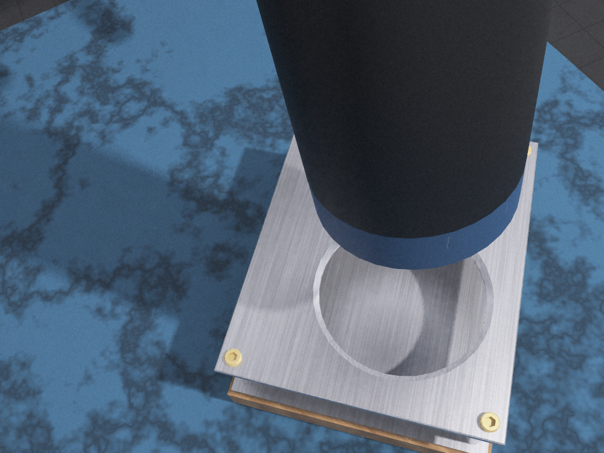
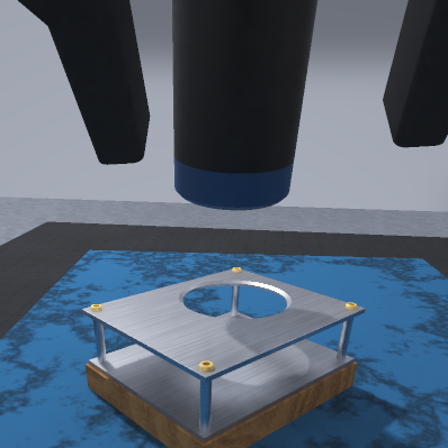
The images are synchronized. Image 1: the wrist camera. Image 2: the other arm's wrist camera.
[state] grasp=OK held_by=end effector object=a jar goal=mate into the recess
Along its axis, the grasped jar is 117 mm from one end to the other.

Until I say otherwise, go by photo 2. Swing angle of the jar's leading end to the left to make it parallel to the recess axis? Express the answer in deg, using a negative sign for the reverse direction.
-1

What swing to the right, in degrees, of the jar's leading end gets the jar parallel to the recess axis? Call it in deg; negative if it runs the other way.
1

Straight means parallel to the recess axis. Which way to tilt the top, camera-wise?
Away from the camera.

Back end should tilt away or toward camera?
away

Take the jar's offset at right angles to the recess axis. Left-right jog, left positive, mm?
-4.6 mm

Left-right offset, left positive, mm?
4.6 mm

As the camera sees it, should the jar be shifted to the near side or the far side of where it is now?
the far side
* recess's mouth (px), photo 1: (401, 291)
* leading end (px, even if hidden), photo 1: (413, 187)
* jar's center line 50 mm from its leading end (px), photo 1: (404, 36)
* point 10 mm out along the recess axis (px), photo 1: (403, 280)
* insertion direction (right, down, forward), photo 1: [0.09, 0.47, 0.88]
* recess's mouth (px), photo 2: (234, 297)
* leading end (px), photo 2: (231, 191)
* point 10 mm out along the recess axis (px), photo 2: (235, 280)
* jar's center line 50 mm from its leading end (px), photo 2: (239, 64)
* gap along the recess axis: 55.9 mm
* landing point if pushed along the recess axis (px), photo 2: (226, 301)
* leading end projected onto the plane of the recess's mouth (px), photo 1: (401, 269)

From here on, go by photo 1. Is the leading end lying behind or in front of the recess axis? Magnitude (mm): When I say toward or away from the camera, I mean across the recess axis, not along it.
behind, 8.4 mm

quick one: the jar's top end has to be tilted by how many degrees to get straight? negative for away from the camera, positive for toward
+6°
